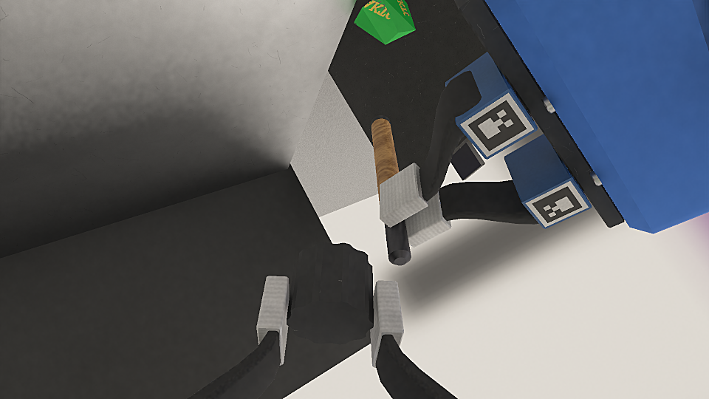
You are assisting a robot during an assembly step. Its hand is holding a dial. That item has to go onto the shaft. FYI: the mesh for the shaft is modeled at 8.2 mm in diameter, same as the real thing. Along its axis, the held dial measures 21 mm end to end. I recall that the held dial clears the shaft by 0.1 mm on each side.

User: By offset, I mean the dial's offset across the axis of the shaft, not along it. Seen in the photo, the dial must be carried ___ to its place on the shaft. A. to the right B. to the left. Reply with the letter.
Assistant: A
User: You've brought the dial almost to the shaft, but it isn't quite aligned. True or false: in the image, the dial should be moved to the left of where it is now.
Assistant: False
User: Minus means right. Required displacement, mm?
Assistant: -23.3 mm
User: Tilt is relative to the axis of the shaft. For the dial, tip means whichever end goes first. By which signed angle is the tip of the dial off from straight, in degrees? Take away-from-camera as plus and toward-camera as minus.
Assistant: -4°
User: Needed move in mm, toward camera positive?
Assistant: -3.6 mm
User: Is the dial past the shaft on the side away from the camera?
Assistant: No
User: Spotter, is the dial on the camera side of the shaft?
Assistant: Yes
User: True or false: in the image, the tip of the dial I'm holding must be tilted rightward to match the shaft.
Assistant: False
